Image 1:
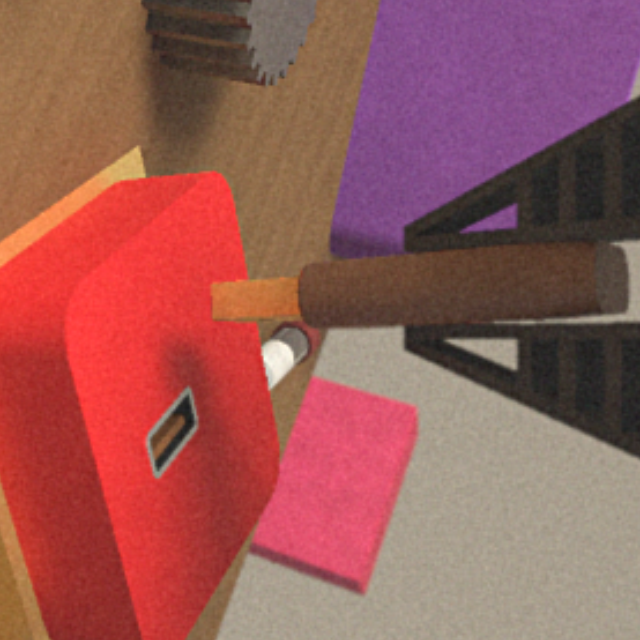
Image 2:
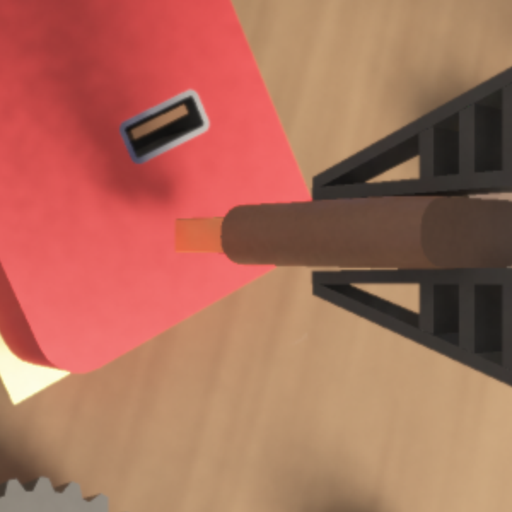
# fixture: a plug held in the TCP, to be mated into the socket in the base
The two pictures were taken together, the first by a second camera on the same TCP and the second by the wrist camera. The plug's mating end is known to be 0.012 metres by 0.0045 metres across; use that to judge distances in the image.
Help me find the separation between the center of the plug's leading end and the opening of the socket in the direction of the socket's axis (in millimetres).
9.4 mm
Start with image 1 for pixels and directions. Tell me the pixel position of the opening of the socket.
(172, 431)
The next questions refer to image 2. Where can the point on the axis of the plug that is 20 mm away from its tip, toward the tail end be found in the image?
(315, 234)
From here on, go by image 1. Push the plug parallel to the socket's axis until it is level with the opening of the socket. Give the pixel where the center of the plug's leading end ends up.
(166, 305)
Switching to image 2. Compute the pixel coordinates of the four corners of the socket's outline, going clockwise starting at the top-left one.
(123, 127), (192, 94), (205, 125), (137, 159)
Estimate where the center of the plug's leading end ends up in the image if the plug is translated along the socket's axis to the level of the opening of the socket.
(175, 239)
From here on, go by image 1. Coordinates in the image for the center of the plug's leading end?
(235, 303)
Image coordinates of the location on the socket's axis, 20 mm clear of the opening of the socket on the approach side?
(324, 439)
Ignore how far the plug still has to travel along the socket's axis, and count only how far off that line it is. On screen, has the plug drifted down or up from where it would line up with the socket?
Up
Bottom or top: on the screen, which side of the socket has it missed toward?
top
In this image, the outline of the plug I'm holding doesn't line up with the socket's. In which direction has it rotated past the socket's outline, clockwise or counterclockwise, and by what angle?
Clockwise, 26°.
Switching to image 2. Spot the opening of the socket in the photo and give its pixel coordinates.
(164, 126)
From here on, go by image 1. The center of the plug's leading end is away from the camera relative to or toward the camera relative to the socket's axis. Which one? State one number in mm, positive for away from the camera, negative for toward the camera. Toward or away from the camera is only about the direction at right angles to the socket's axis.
-2.2
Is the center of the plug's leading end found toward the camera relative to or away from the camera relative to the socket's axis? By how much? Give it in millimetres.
Toward, 2.2 mm
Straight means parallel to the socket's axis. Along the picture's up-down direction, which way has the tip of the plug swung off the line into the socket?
Downward
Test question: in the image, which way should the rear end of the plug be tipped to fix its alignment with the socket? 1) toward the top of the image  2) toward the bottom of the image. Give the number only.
2
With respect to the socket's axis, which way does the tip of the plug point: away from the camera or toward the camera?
Away
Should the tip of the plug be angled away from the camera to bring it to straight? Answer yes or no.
no
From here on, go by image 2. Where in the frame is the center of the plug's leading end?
(210, 236)
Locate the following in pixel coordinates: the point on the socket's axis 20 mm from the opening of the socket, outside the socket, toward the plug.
(243, 103)
